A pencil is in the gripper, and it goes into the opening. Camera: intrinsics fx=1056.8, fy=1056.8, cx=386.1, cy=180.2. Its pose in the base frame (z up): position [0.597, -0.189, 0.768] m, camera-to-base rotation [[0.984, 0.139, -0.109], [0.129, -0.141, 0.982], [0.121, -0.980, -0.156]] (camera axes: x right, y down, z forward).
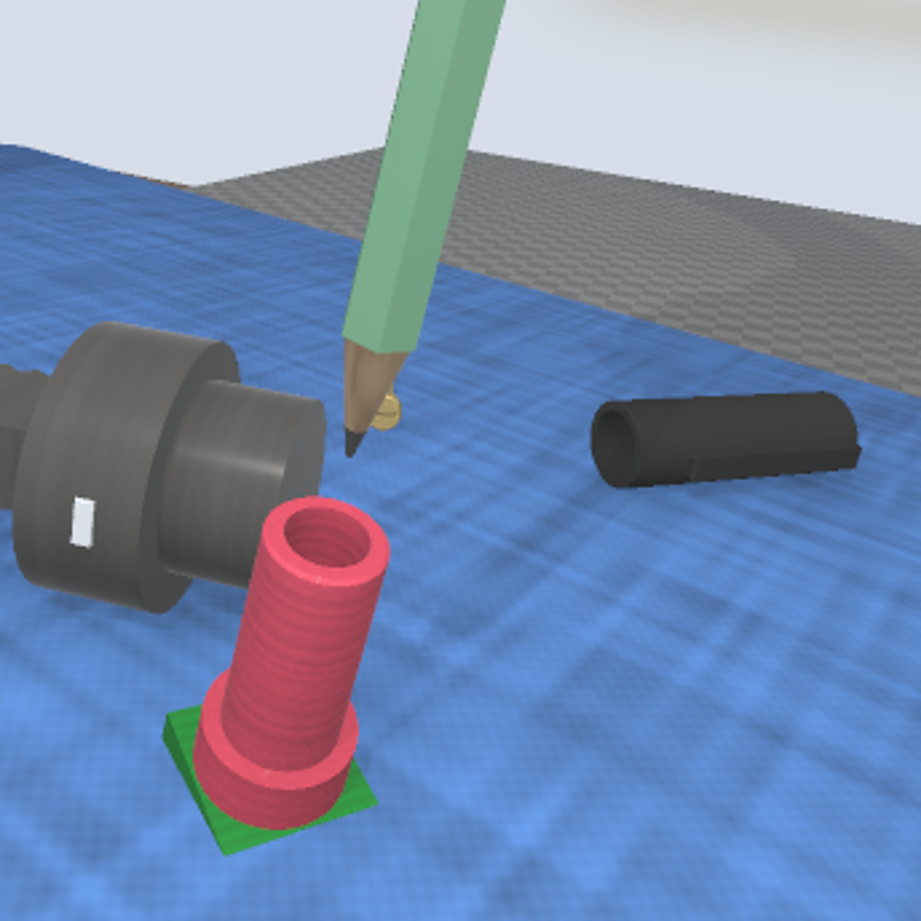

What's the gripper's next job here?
It's lined up and straight, so push it straight in.
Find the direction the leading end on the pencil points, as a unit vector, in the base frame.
[-0.12, 0.14, -0.98]
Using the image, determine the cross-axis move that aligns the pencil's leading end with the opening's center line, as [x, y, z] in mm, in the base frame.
[-0.1, -0.1, 0.0]
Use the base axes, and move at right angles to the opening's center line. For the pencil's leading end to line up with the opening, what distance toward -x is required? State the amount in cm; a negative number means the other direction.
0.0
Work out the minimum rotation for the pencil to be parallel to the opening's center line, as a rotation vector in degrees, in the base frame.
[1, 1, 0]
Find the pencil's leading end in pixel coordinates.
[349, 455]
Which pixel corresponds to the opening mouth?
[327, 536]
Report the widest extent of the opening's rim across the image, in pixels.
89 px
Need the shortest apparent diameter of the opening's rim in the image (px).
57 px
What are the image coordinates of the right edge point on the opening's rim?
[370, 547]
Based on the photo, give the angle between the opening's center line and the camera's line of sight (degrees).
52°
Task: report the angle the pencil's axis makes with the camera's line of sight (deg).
58°
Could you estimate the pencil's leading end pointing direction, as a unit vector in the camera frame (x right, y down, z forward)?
[-0.22, 0.93, 0.30]
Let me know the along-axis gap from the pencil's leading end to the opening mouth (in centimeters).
1.0 cm
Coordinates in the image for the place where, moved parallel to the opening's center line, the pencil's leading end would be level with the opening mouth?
[328, 535]
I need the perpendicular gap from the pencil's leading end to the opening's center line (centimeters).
0.0 cm
